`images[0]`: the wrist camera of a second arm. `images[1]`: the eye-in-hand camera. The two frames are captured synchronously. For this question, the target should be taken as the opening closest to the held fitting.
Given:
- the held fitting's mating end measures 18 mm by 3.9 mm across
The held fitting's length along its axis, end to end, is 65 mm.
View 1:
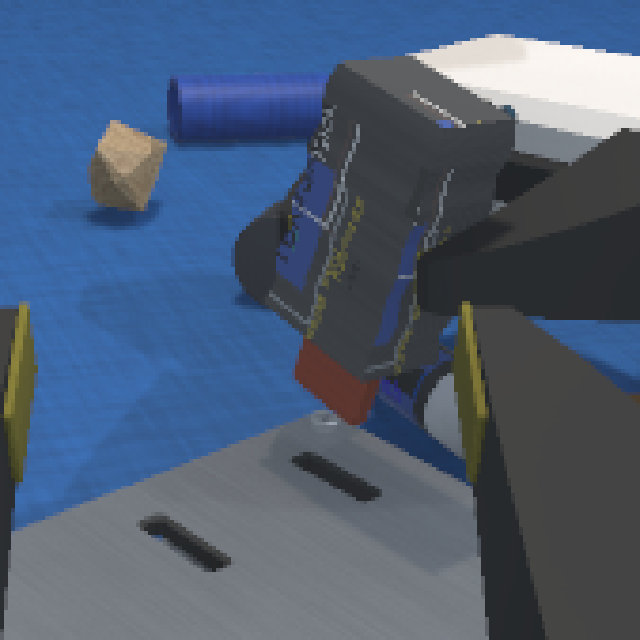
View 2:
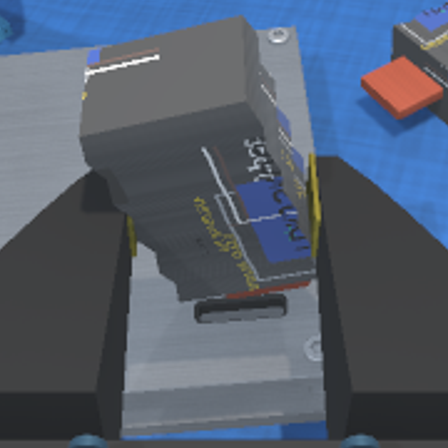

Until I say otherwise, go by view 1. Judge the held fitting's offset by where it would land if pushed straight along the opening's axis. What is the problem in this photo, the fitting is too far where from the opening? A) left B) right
A

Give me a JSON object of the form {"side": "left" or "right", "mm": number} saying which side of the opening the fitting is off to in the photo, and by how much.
{"side": "left", "mm": 2.5}

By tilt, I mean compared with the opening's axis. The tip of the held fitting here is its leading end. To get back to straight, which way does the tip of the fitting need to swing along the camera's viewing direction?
Toward the camera

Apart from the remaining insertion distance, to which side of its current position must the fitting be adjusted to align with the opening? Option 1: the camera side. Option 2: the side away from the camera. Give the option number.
1

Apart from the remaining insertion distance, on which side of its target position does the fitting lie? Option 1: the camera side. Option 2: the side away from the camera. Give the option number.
2

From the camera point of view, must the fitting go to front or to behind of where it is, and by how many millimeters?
To front, 7.0 mm

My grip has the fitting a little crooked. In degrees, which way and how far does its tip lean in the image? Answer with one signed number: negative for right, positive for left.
11°
